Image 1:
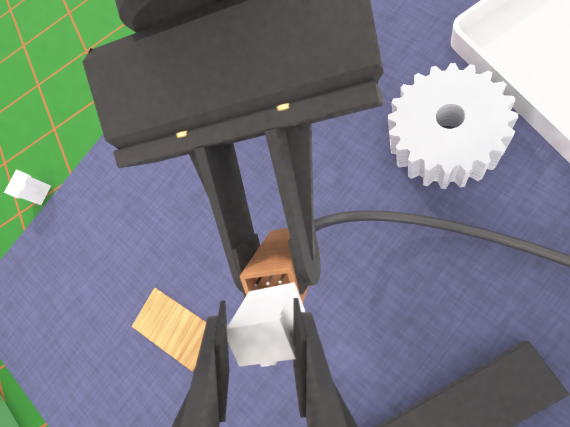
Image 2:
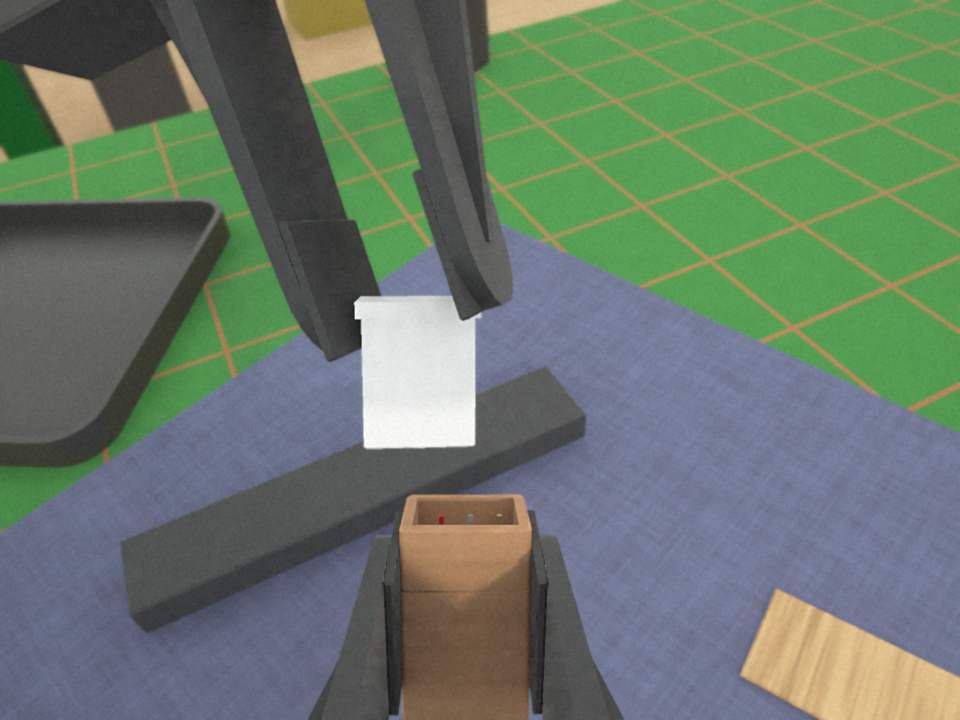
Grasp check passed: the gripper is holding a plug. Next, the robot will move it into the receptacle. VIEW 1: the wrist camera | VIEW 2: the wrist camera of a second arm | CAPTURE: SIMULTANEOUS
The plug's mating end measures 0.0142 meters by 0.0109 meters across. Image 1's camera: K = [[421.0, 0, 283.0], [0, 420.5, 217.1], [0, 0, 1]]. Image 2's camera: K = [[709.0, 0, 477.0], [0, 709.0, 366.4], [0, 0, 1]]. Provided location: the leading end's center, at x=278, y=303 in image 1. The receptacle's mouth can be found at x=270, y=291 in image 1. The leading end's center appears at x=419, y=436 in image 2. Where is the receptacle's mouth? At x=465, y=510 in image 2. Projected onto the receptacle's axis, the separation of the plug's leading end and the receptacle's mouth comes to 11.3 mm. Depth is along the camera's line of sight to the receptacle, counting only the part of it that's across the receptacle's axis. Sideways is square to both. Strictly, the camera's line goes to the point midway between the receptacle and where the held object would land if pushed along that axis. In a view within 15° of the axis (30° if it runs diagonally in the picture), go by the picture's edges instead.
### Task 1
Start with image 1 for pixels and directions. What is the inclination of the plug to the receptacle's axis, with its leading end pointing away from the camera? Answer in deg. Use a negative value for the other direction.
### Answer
1

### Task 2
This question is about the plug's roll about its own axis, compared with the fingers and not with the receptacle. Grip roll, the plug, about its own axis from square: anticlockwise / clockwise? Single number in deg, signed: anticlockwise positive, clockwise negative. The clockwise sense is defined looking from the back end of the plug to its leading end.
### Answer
20

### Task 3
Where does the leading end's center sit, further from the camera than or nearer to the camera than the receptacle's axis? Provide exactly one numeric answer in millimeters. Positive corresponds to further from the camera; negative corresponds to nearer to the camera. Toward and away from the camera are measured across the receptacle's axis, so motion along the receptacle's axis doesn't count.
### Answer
-5.7

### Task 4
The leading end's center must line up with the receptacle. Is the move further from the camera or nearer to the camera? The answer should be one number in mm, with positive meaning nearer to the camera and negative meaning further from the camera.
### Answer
-5.7

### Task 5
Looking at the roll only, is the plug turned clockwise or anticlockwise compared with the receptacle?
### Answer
Anticlockwise

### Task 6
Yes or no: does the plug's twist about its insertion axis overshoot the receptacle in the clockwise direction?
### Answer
No
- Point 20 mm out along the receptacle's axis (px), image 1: x=250, y=329
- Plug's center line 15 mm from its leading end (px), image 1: x=263, y=334
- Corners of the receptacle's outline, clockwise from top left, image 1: x=244, y=278, x=287, y=273, x=296, y=304, x=254, y=308
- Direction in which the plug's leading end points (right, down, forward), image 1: [0.24, -0.35, 0.90]
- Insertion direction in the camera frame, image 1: [0.24, -0.37, 0.90]
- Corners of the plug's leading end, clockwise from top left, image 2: x=369, y=428, x=467, y=426, x=474, y=446, x=364, y=449
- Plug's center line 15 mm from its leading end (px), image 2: x=418, y=327
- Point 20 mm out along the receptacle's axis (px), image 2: x=465, y=371
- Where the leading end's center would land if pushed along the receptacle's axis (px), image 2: x=420, y=516
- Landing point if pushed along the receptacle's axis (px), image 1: x=287, y=283
